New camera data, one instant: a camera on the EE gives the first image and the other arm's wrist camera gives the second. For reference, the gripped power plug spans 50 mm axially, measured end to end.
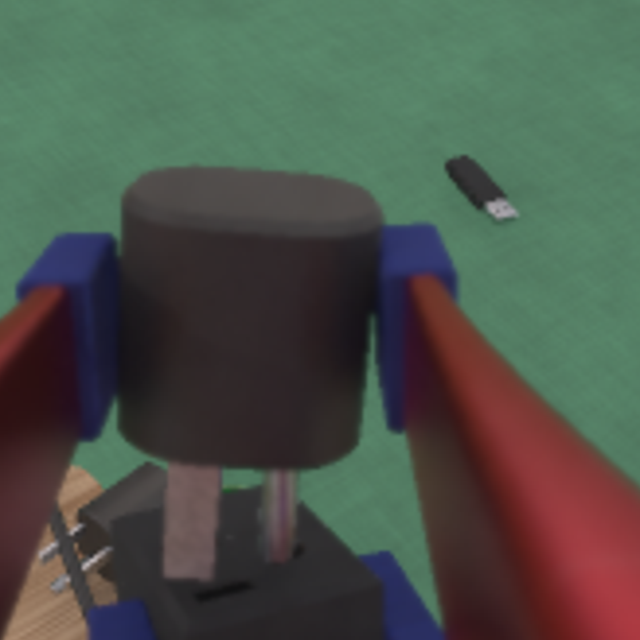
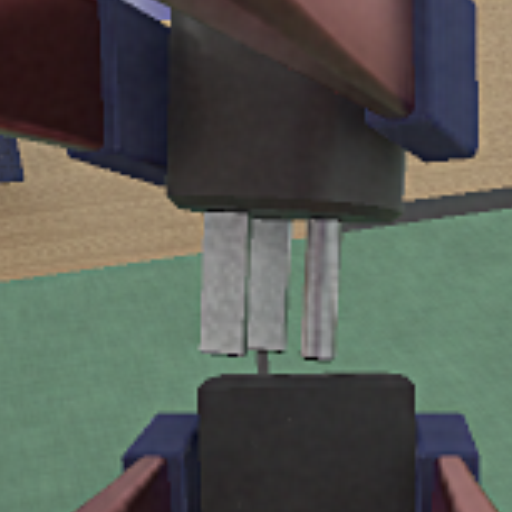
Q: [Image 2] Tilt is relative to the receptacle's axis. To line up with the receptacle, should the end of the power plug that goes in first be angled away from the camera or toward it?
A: toward

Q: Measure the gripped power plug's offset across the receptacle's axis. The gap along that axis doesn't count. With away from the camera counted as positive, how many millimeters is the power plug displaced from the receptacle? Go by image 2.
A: -2.4 mm

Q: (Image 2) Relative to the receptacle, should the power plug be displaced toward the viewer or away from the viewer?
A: Away from the viewer

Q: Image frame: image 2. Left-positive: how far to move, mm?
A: -2.5 mm

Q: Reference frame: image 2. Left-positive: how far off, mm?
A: 2.5 mm

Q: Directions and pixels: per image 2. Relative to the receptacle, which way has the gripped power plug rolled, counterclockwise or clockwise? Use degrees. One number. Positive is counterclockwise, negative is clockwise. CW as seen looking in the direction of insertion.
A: -25

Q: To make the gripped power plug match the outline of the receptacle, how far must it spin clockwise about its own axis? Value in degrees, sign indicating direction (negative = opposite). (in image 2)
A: -25

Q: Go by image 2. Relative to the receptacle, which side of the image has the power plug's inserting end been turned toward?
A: Left

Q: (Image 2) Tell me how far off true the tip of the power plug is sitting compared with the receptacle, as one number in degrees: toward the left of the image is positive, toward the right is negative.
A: 4°

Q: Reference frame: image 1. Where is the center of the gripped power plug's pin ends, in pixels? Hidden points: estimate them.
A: (231, 553)

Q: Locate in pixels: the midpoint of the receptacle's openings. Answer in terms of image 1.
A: (242, 557)

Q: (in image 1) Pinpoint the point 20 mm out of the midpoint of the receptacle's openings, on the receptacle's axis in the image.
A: (236, 424)

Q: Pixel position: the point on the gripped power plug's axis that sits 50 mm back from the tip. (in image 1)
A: (254, 192)

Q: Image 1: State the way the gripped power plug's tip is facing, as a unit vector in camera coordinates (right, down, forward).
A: [-0.08, 0.93, 0.37]

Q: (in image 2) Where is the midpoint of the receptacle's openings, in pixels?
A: (296, 375)

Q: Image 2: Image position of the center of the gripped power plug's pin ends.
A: (278, 356)

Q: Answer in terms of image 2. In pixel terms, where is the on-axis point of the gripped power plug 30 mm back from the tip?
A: (288, 126)

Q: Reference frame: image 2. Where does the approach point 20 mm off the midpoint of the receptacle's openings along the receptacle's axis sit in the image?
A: (293, 228)

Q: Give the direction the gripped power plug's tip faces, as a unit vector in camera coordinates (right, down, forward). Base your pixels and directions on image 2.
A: [-0.06, 0.98, 0.20]

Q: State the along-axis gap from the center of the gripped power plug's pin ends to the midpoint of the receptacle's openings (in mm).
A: 2.6 mm

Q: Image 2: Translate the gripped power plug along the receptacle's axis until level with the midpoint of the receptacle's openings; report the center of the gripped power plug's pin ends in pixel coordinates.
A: (278, 376)

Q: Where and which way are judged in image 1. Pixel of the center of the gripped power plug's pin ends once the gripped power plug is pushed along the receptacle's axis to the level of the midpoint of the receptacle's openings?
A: (231, 570)

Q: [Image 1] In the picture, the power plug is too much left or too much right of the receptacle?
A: Too much left
